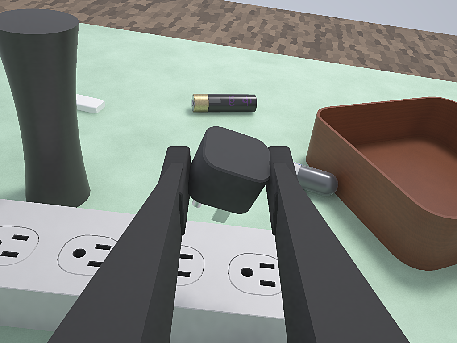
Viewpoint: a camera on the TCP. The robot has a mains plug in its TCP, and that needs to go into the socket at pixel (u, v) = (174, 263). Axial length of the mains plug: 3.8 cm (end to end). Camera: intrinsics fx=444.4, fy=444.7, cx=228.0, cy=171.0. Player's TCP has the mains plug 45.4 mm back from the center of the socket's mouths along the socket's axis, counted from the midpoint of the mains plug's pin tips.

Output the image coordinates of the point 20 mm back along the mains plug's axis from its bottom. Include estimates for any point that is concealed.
(223, 180)

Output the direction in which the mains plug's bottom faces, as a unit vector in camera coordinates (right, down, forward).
[-0.36, 0.66, 0.66]

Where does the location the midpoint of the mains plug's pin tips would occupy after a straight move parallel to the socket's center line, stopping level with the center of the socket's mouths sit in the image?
(201, 274)

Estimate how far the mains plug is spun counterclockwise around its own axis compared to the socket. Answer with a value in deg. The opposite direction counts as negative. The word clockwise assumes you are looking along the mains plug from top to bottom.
3

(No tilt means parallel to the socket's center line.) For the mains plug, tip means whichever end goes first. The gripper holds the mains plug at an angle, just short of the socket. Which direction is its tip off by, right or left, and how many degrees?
Left, 15 degrees

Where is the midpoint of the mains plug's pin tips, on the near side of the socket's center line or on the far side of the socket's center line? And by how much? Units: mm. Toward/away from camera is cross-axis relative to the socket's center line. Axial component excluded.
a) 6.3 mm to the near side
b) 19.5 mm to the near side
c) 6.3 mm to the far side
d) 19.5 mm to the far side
a

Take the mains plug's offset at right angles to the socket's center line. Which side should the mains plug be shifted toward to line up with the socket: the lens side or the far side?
the far side

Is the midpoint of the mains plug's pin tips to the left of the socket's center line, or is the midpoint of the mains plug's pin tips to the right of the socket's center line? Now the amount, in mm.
14.7 mm right

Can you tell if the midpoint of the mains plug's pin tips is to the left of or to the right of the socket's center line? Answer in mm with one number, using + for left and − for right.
-14.7

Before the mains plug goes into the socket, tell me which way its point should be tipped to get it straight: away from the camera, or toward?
Toward

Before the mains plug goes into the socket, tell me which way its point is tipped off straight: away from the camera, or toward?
Away

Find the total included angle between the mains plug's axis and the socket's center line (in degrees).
18
